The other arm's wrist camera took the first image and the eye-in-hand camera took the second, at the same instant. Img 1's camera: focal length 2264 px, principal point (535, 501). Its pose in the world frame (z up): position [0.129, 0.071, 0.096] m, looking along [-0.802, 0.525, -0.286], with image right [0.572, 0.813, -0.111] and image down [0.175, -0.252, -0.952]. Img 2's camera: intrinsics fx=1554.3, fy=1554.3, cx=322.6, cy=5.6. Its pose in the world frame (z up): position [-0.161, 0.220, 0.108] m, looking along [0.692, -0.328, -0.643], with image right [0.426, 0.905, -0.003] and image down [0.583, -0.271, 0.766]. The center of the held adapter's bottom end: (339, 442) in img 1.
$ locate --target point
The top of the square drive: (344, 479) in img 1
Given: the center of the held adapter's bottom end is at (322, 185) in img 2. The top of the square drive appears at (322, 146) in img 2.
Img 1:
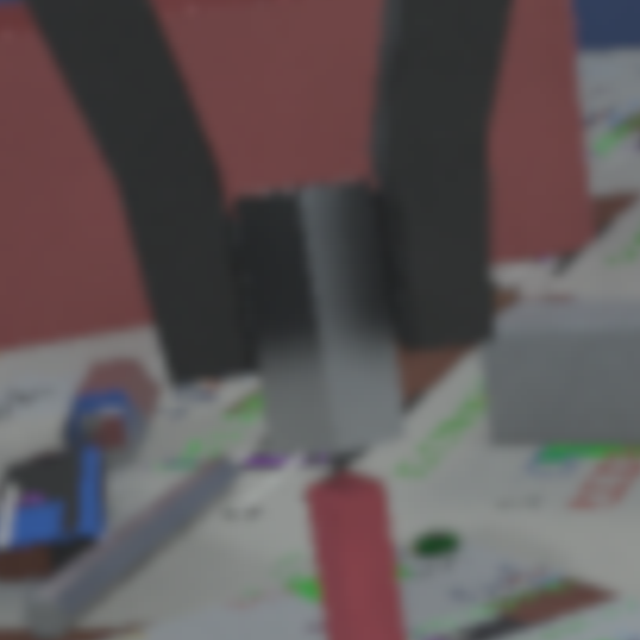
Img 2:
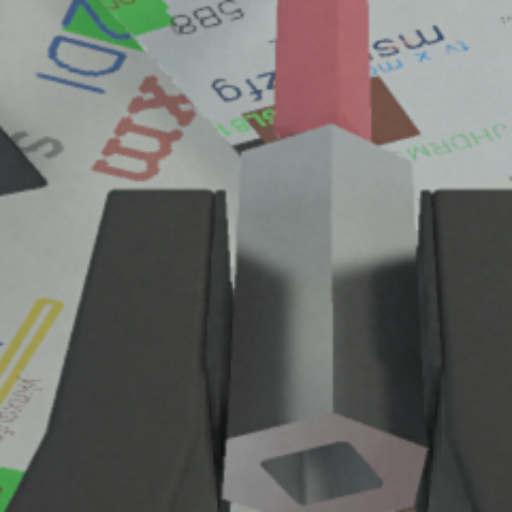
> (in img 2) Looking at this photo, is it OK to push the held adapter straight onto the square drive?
No. Swing the held adapter's tail end 6° away from the viewer, pivoting on its leading end. Then guide it straight on.
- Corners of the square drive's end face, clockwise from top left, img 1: (308, 481), (353, 468), (379, 477), (334, 490)
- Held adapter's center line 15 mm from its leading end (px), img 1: (317, 294)
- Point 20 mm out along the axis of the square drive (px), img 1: (316, 285)
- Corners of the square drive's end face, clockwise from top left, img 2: (279, 137), (338, 121), (365, 155), (307, 170)
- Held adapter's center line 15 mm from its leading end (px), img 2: (322, 342)
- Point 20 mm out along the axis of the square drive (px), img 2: (321, 368)
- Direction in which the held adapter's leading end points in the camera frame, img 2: [0.00, -0.69, 0.72]
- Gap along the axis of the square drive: 0.39 cm
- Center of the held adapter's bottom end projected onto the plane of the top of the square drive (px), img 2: (322, 146)
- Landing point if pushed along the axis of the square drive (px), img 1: (344, 479)
